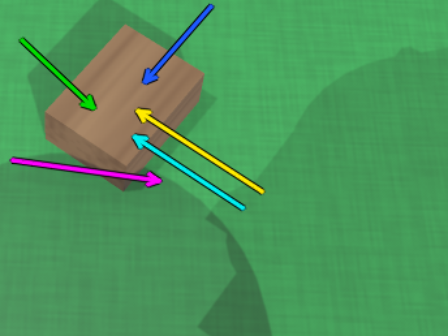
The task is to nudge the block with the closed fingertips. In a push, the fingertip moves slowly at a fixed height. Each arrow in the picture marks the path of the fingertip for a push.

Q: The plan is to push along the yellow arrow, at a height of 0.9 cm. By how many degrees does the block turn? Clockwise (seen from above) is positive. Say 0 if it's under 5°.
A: 0
